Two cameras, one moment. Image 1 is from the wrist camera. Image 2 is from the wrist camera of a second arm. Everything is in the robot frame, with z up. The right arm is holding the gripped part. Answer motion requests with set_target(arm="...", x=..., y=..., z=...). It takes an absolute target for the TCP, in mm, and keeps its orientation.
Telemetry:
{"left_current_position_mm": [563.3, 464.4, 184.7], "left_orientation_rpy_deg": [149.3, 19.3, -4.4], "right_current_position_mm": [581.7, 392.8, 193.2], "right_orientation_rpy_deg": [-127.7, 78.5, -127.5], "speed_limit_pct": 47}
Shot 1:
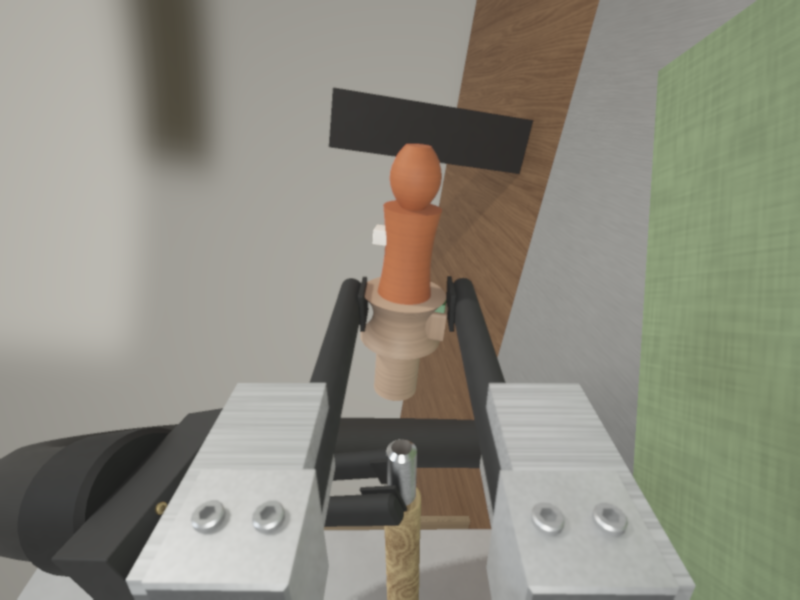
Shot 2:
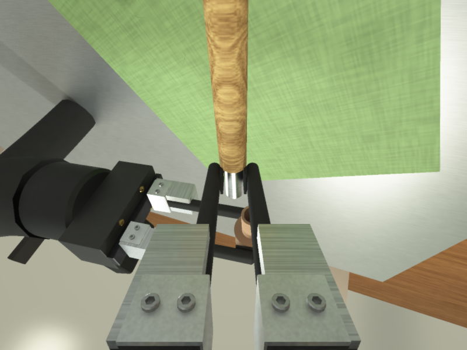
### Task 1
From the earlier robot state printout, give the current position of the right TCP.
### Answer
[581.7, 392.8, 193.2]
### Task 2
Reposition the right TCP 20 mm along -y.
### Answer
set_target(arm="right", x=581.7, y=372.8, z=193.2)
